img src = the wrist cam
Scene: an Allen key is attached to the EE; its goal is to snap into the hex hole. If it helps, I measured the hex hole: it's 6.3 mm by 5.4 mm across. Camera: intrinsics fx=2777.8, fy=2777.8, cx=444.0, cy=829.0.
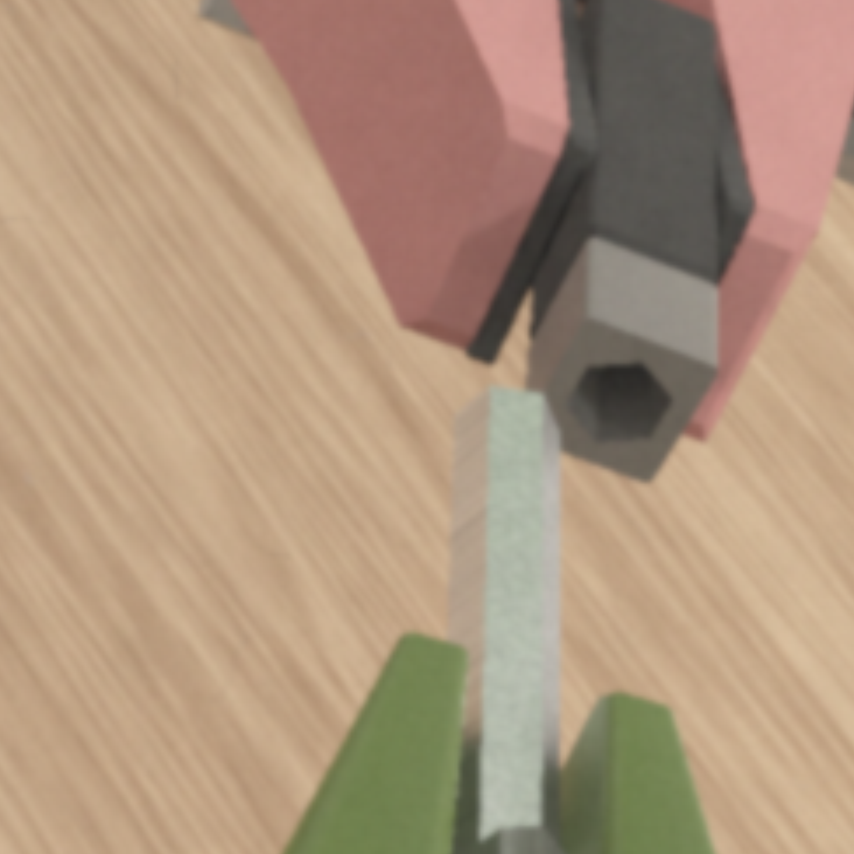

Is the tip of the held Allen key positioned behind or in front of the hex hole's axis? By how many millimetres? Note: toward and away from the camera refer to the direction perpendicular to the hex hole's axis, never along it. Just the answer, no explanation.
in front, 5.4 mm

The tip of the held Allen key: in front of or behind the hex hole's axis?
in front

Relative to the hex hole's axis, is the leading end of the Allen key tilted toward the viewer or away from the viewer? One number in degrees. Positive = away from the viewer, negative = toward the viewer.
-6

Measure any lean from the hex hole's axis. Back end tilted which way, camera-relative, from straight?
Away from the camera.

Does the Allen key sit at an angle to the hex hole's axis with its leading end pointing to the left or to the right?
left

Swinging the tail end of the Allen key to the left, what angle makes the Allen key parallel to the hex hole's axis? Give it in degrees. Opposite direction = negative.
2

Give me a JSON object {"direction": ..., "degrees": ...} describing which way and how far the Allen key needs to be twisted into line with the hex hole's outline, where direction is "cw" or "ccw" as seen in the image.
{"direction": "ccw", "degrees": 18}

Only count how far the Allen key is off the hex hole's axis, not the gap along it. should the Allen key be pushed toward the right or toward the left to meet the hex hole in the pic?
toward the right

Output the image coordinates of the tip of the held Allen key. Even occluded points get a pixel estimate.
[506, 418]

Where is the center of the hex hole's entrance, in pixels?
[618, 403]

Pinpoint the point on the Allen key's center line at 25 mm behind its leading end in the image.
[501, 779]

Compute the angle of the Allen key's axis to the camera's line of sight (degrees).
43°

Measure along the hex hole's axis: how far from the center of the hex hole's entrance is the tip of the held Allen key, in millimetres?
9.1 mm

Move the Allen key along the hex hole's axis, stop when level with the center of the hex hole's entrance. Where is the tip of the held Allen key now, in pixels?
[514, 319]

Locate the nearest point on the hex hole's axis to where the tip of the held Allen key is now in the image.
[615, 503]

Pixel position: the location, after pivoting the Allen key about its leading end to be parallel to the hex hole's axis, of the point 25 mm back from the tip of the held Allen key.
[482, 742]

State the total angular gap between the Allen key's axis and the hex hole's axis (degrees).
6°
